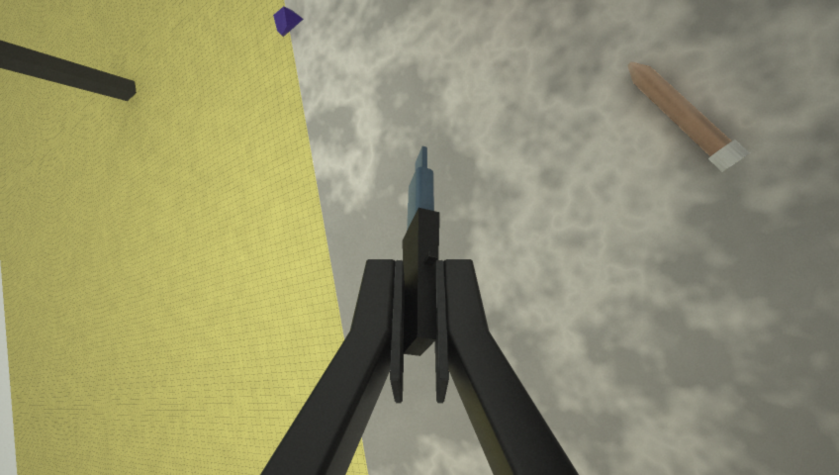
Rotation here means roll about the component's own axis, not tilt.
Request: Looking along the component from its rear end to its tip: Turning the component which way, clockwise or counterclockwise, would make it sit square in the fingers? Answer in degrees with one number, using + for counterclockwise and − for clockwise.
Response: 18

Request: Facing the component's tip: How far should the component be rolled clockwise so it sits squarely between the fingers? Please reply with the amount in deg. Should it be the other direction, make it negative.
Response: 18
